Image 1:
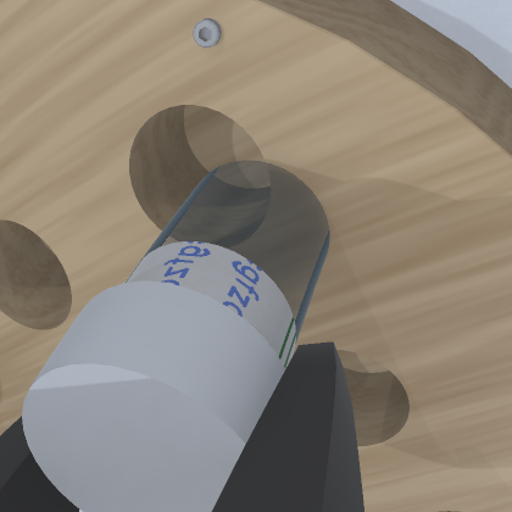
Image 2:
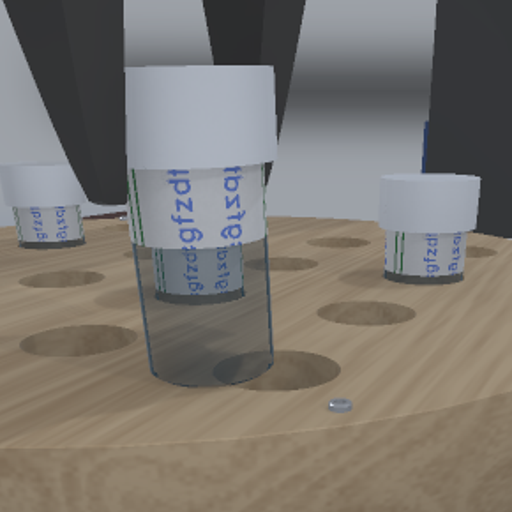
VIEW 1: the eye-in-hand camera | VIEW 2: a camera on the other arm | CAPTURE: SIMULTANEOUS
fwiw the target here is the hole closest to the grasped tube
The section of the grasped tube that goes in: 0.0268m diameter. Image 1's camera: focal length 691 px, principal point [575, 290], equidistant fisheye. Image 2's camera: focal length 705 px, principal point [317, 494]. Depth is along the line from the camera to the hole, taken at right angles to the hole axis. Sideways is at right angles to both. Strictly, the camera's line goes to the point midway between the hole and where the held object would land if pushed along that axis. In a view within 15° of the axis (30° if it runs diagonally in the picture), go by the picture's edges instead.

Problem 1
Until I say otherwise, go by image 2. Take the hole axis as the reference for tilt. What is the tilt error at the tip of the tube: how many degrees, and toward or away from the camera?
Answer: 2° away from the camera
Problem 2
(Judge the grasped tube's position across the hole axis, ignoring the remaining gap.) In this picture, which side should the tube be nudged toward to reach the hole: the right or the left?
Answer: It should be nudged toward the right.
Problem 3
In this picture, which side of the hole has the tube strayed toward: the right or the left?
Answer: It has strayed toward the left.
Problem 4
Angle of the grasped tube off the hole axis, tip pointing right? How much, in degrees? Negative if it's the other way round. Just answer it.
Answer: 1
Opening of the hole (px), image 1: [197, 180]
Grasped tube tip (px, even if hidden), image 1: [258, 227]
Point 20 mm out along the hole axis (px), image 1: [148, 240]
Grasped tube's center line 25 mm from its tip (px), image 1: [213, 312]
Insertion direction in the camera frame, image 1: [-0.07, -0.57, 0.82]
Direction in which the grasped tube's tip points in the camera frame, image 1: [-0.11, -0.56, 0.82]
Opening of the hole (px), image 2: [276, 369]
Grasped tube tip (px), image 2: [212, 367]
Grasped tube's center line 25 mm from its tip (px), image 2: [201, 248]
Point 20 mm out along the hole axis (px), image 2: [274, 275]
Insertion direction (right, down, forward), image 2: [0.00, 0.88, 0.48]
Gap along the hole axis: 0.06 cm
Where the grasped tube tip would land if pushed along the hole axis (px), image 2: [213, 369]
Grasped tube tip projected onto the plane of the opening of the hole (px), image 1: [259, 226]
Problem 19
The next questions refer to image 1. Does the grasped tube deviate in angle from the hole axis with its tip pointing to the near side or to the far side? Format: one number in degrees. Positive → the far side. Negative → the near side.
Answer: 2
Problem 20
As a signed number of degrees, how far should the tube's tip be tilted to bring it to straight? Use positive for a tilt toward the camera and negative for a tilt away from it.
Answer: +2°
